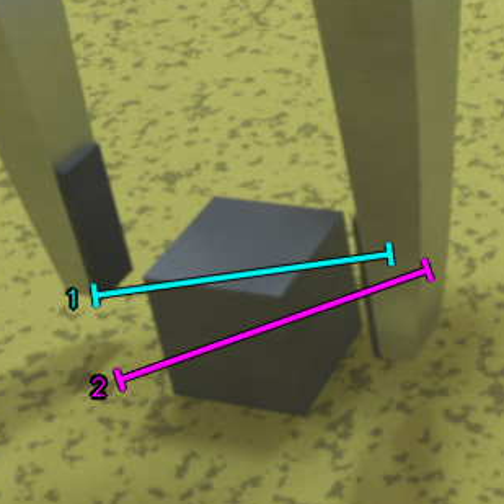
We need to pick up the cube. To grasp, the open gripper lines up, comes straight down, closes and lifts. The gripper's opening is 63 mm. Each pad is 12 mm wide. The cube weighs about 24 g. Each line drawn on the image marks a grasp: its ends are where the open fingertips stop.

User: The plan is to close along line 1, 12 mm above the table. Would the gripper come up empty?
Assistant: Yes
